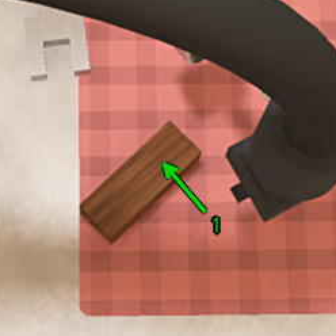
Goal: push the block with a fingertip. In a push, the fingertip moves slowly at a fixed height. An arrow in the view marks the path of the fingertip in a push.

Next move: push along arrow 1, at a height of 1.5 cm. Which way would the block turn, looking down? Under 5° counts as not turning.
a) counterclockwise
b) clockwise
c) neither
a
